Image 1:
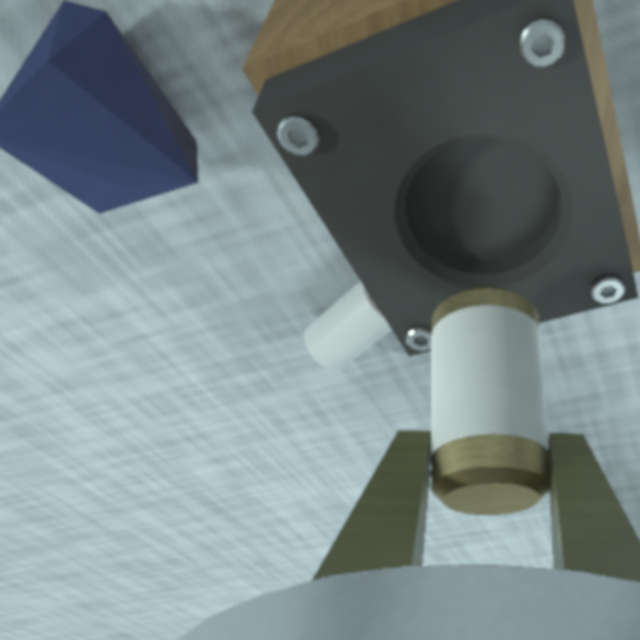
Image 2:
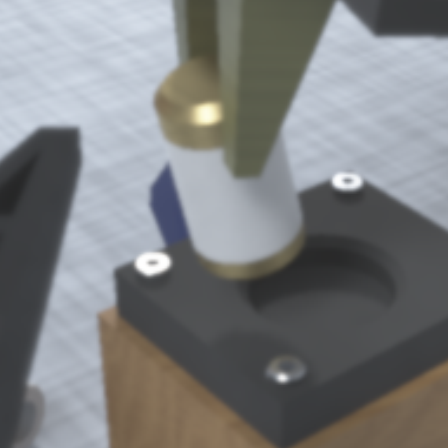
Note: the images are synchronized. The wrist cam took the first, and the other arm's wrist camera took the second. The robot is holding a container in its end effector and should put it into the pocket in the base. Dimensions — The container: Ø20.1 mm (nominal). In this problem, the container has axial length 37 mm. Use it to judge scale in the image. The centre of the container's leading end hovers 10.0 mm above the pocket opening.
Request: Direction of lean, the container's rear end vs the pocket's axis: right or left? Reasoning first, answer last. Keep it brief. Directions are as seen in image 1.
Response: Leading end at (484, 312)
30 mm back along its center line: (489, 458)
If it were straight, that would be at (485, 440)
The difference has a component of 4.8 px right
At about 6.0 px/mm, that's 4.8 / 6.0 = 0.8 mm
Its rear end leans asin(0.8 / 30) = 2° that way, so its leading end points left
Answer: right

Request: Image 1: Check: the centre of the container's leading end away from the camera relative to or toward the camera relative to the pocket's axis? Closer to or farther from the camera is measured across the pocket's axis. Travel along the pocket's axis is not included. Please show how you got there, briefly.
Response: Image 1: leading end at (484, 312), pocket at (483, 219)
Image 2: leading end at (253, 250), pocket at (322, 280)
Let g be the gap along the axis, d the offset away from image 1's camera, and s the offset to the right in image 1
s ≈ 0.2 mm
In image 1 it looks 16.9 mm out along the axis: 0.58 g + 0.82 d = 16.9
In image 2 it looks 5.2 mm out along the axis: 0.82 g - 0.21 d - 0.53 s = 5.2
Solving: g = 9.9 mm, d = 13.6 mm
Answer: away

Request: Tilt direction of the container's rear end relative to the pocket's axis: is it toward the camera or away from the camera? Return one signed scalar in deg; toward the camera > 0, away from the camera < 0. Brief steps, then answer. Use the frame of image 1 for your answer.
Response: Leading end at (484, 312)
30 mm back along its center line: (489, 458)
If it were straight, that would be at (485, 440)
The difference has a component of 21.3 px away from the camera
At about 3.48 px/mm, that's 21.3 / 3.48 = 6.1 mm
Its rear end leans asin(6.1 / 30) = 12° that way, so its leading end points toward the camera
Answer: -12
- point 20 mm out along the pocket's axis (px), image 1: (483, 293)
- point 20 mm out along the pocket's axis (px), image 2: (323, 190)
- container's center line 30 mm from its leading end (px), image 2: (218, 116)
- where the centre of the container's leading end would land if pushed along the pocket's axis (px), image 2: (253, 294)
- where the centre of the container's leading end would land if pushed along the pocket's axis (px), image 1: (484, 278)

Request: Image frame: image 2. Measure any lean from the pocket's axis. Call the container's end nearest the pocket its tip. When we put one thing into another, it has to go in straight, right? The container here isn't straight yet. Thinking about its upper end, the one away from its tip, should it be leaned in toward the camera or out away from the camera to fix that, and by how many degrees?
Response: Out away from the camera, 5 degrees.
